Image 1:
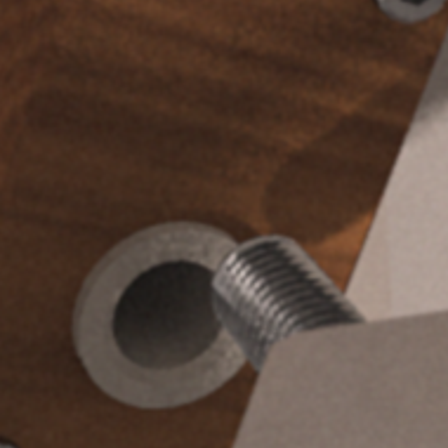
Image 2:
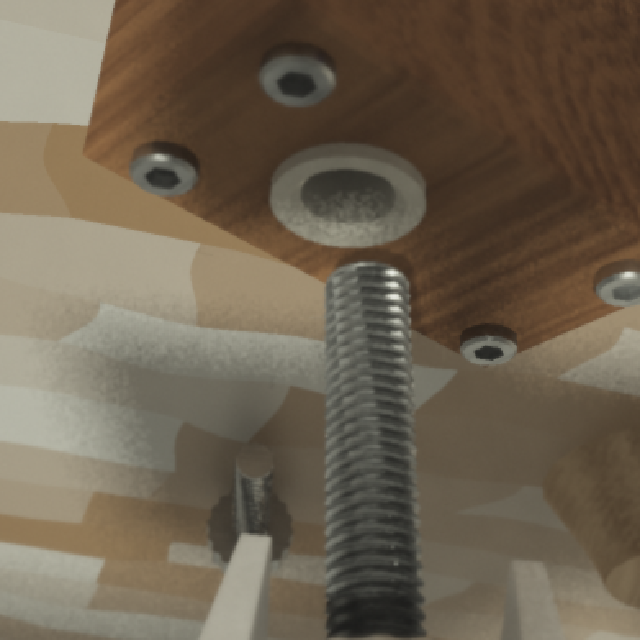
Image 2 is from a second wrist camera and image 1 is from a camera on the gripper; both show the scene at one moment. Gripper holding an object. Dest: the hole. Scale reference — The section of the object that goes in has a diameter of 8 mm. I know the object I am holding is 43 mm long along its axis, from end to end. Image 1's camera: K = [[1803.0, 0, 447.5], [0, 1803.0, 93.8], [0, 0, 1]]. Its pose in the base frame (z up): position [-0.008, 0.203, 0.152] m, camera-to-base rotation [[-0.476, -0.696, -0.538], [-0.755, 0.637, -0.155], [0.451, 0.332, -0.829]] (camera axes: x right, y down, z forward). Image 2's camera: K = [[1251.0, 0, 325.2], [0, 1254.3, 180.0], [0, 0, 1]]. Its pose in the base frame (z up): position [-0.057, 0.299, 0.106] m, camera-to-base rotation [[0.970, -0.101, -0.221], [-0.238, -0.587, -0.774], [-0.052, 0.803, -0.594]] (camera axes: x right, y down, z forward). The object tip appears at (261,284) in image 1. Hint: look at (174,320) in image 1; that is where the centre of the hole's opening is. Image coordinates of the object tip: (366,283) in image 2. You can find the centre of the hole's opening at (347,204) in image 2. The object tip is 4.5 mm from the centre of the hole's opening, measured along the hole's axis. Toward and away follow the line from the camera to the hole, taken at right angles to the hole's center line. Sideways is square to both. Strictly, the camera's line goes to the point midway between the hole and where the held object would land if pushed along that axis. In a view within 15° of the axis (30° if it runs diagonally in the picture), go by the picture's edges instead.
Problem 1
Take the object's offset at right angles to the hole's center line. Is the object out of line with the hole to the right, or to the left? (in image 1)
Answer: right

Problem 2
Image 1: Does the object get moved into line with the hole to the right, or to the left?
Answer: left

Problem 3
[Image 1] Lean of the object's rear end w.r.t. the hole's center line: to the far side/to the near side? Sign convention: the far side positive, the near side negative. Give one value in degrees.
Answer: -3

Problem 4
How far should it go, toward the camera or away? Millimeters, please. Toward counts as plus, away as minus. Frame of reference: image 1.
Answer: -0.7 mm

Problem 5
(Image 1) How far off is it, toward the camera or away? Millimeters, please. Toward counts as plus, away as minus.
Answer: +0.7 mm
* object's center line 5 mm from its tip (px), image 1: (284,312)
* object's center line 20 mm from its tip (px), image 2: (371,482)
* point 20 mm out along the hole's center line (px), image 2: (337,402)
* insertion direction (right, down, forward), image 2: [0.05, -0.80, 0.59]
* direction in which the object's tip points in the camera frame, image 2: [0.00, -0.78, 0.62]
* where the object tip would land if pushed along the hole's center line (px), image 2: (368,242)
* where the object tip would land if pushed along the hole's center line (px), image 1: (239,258)

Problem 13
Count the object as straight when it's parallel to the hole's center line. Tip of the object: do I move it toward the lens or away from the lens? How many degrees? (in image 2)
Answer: Toward the lens, 2°

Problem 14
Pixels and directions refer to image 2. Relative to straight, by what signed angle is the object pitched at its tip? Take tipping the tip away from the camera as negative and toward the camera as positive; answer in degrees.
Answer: -2°
